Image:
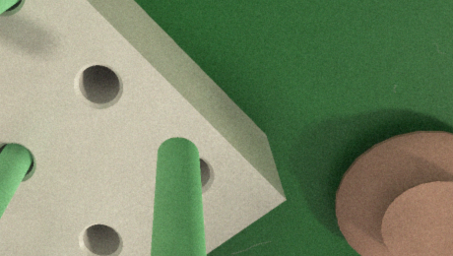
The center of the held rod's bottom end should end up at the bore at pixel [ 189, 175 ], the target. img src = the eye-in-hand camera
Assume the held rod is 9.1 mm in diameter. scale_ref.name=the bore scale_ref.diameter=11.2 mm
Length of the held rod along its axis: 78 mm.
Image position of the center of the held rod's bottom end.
(178, 155)
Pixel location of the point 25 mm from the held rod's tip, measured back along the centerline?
(178, 239)
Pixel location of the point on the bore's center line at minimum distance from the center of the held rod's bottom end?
(189, 231)
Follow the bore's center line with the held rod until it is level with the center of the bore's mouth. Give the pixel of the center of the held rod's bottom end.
(179, 109)
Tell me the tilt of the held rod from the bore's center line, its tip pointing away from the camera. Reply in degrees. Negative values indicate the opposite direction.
-3
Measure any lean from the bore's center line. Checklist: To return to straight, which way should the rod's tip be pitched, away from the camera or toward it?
The tip should be pitched 3° away from the camera.
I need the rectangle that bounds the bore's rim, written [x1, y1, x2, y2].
[169, 157, 210, 192]
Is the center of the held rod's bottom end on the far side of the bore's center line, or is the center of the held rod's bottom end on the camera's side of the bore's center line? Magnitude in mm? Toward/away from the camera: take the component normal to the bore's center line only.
camera's side, 19.6 mm
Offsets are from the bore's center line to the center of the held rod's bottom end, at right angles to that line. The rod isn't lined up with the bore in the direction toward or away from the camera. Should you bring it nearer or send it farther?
Farther
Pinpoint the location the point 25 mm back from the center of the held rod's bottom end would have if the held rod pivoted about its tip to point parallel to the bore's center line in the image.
(175, 232)
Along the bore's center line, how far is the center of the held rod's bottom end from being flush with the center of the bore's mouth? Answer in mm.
22.8 mm
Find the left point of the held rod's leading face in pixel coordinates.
(157, 154)
